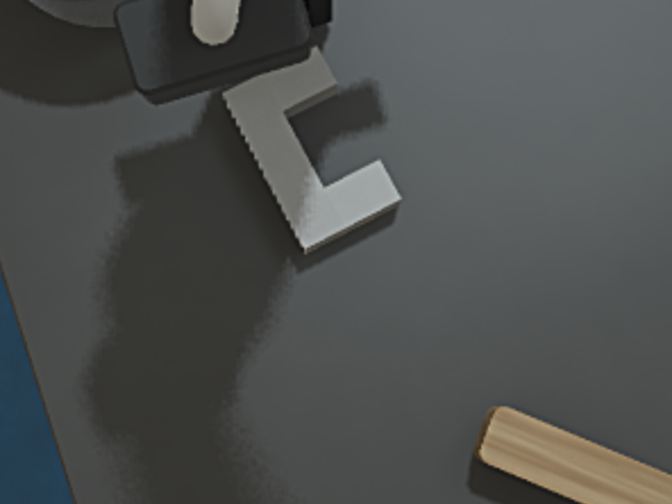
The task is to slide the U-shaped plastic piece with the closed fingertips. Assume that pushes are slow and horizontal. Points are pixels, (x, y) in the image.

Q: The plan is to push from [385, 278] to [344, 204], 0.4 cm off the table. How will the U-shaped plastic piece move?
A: It slides along with almost no turn.
